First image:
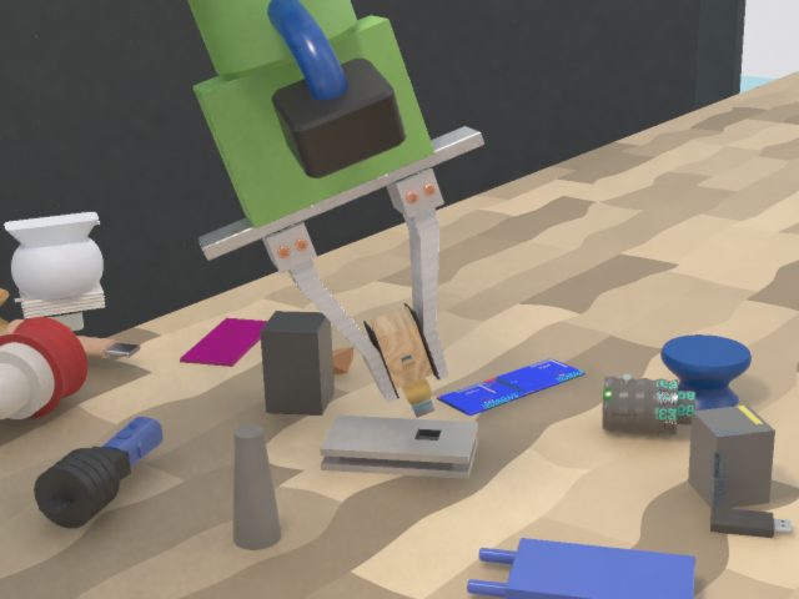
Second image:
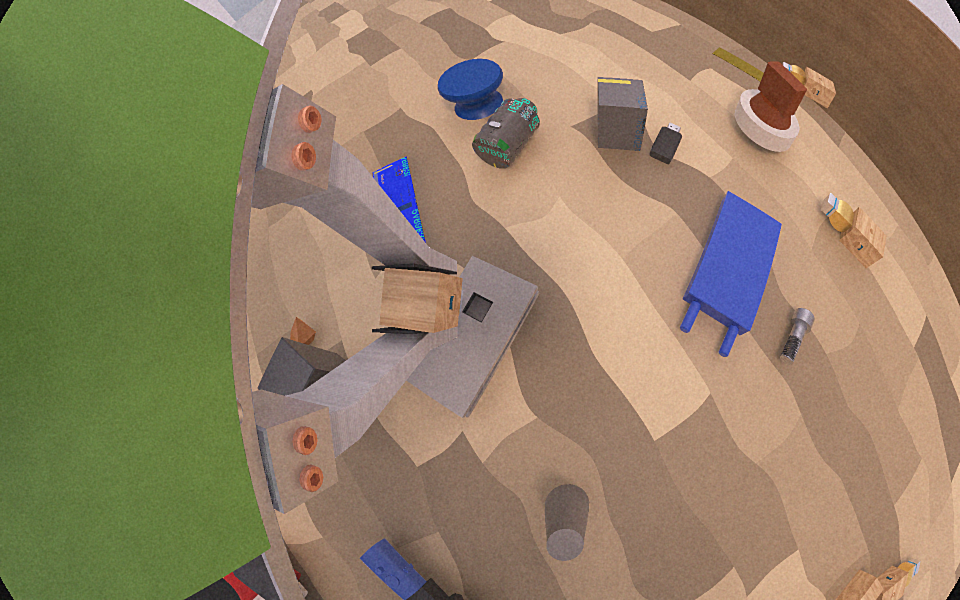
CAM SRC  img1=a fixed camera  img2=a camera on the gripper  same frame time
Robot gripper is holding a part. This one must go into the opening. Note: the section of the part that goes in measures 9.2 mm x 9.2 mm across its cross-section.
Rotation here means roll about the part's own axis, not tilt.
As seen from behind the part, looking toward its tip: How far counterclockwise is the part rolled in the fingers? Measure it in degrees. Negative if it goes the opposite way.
-7
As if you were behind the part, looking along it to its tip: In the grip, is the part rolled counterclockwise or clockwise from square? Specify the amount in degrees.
7° clockwise
